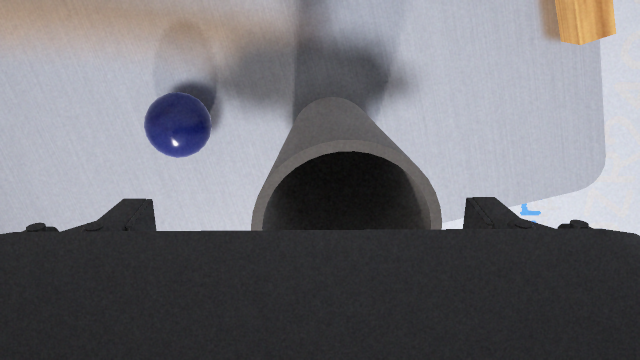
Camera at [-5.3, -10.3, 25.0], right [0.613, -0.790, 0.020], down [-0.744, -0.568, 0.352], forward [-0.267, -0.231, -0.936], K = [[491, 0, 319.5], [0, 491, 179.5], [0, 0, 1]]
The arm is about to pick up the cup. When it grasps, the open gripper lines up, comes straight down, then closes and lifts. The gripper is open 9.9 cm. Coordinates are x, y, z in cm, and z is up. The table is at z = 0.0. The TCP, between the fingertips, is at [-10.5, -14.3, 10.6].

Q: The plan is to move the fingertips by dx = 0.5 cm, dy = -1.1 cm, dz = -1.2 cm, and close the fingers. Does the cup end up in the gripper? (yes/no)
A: yes
